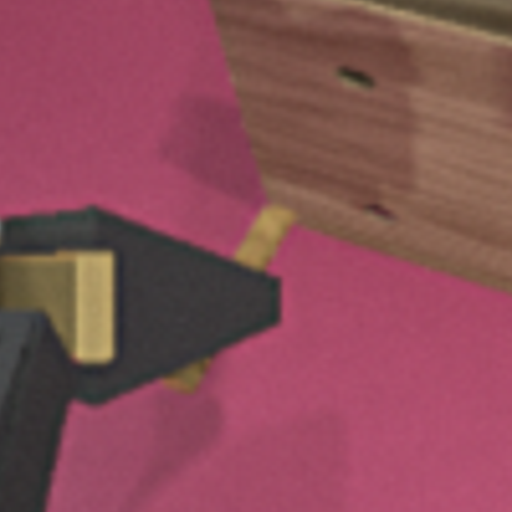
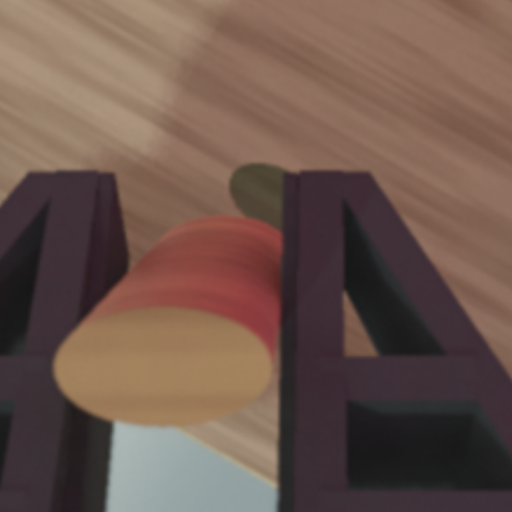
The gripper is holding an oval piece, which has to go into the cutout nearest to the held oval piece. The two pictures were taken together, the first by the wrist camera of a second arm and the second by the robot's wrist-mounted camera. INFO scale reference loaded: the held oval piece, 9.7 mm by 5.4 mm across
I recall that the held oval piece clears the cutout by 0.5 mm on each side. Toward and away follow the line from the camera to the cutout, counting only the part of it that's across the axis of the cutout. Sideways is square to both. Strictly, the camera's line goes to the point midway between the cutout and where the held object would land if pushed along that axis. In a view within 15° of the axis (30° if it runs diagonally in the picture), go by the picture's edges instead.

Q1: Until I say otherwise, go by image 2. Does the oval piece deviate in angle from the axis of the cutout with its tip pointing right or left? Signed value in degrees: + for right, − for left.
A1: 0.0
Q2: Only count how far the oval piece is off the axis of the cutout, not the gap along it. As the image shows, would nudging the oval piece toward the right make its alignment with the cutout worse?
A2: No
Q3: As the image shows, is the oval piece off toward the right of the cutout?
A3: No
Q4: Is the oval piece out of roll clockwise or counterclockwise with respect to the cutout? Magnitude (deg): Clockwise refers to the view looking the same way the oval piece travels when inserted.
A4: Counterclockwise, 30.0 deg
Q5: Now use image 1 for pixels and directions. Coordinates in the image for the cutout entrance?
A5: (354, 78)
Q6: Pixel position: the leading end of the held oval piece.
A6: (278, 215)
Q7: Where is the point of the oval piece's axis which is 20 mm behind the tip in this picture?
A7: (233, 291)
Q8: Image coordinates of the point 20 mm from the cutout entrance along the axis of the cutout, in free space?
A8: (315, 141)
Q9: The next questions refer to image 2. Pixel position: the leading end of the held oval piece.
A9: (223, 252)
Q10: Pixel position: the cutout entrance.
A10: (278, 202)
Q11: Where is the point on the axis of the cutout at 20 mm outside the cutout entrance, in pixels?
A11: (272, 222)
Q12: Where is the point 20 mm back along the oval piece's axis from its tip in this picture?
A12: (202, 292)
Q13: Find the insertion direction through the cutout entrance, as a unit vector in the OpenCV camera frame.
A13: [0.00, 0.03, 1.00]
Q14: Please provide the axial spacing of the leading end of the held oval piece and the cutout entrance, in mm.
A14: 41.6 mm
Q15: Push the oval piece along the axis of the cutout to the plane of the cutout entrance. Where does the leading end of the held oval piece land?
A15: (249, 202)
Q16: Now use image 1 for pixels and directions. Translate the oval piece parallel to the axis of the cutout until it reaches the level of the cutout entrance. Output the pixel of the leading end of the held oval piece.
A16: (363, 77)
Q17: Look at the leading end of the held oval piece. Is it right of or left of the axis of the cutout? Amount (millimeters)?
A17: Right, 1.5 mm
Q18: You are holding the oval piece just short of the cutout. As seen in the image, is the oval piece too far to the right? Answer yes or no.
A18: Yes
